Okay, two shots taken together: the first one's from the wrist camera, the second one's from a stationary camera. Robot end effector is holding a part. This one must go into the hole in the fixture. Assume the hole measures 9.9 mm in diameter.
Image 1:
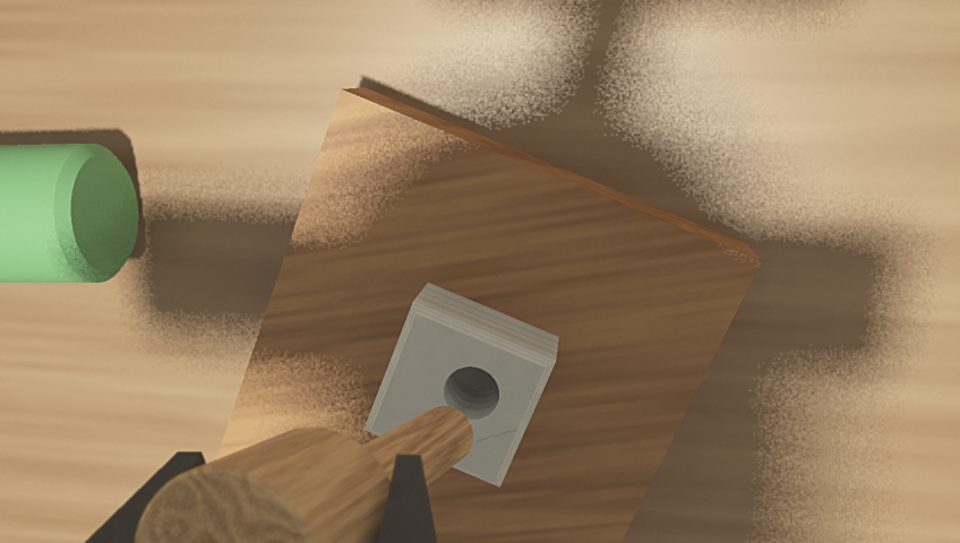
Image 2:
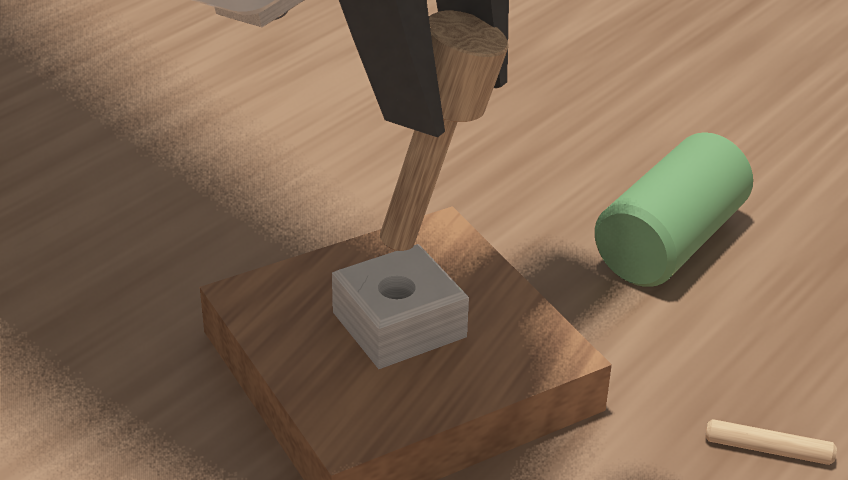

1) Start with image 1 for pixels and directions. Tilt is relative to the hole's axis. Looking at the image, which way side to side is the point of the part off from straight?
Right
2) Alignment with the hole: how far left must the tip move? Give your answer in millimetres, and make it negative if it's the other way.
-1.3
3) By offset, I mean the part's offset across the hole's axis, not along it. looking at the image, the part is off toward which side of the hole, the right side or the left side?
the left side
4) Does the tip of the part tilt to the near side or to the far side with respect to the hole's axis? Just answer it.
far side
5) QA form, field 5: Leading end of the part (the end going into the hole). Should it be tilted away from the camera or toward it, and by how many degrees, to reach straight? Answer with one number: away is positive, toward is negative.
-8°
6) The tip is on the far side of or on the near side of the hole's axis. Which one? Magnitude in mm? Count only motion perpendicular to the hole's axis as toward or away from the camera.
far side, 2.7 mm
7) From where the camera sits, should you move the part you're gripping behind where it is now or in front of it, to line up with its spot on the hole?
In front
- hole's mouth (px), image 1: (471, 393)
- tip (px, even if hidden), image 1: (447, 433)
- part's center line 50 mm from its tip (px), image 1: (291, 532)
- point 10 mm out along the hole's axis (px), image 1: (463, 415)
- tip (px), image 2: (396, 242)
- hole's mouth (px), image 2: (396, 287)
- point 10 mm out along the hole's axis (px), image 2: (397, 256)
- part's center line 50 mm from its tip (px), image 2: (452, 78)
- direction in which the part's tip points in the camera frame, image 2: [-0.28, 0.78, 0.57]
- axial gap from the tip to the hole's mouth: 12.6 mm
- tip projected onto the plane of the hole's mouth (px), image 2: (395, 280)
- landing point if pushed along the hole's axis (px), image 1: (459, 403)
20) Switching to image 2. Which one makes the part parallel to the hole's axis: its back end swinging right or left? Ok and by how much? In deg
left, 15 degrees
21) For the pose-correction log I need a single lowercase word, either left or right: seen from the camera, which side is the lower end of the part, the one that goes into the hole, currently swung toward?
left
